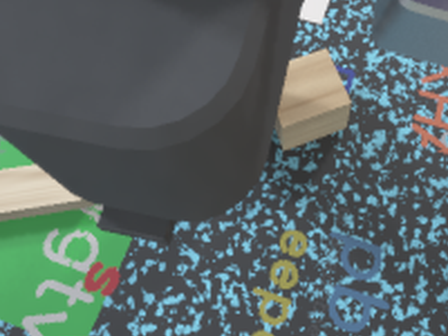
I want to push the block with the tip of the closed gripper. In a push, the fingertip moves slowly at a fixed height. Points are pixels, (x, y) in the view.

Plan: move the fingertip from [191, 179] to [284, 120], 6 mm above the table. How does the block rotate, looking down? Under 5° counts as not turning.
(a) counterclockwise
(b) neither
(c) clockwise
b
